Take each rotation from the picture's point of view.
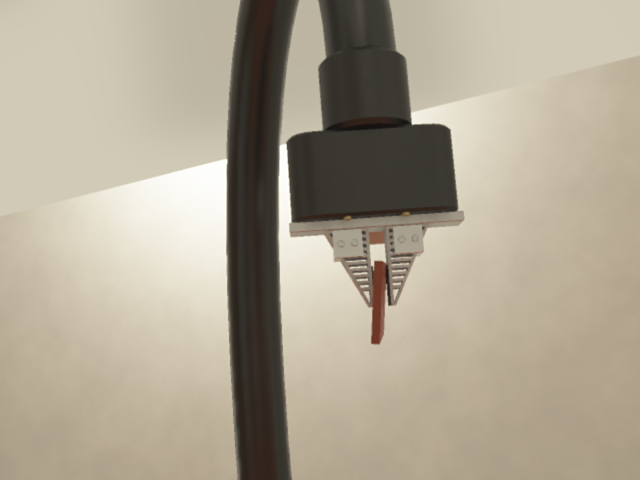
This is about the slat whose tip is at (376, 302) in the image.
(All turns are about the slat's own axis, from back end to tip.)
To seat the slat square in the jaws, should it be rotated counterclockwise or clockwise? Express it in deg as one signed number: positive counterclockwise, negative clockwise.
7

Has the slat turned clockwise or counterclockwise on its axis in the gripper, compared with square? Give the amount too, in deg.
Clockwise, 7 degrees
